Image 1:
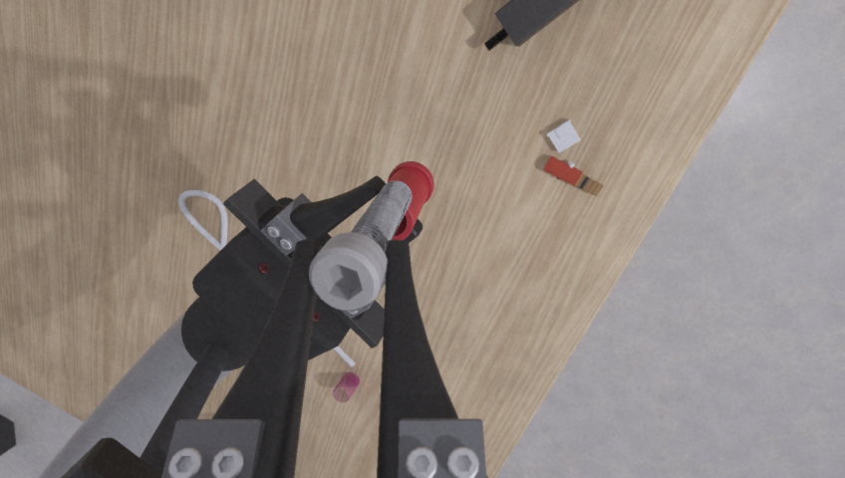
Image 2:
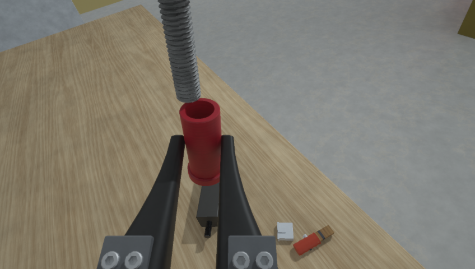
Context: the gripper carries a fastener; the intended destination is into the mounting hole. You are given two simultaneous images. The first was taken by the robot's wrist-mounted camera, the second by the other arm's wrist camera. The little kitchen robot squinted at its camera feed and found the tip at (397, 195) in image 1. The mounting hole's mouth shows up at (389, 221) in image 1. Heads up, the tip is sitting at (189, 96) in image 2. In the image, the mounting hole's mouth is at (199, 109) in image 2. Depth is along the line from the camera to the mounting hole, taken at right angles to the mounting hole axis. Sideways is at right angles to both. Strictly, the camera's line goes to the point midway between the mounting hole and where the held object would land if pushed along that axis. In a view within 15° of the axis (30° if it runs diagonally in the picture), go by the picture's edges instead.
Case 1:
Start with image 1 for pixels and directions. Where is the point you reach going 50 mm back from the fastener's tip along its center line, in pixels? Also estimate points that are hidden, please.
(358, 256)

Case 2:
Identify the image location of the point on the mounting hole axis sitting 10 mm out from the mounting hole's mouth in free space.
(383, 232)

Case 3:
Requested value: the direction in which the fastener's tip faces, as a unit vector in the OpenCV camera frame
[0.16, -0.42, 0.89]

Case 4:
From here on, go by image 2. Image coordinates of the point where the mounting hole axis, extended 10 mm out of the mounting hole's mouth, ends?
(197, 90)

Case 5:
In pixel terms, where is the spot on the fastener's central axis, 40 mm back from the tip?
(174, 7)

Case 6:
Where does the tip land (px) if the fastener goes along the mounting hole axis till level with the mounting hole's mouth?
(189, 96)

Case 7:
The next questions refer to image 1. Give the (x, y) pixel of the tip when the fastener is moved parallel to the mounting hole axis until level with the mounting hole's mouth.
(397, 194)

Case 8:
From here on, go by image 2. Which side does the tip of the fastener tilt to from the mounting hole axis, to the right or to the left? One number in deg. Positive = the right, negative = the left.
0

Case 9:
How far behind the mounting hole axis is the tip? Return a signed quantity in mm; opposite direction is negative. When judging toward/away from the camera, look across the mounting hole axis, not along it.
11

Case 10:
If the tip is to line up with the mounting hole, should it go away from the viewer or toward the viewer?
toward

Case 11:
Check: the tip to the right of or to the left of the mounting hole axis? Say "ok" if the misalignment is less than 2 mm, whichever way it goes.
left

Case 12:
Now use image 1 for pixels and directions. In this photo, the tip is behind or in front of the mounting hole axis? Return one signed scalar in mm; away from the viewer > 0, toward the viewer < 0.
-11
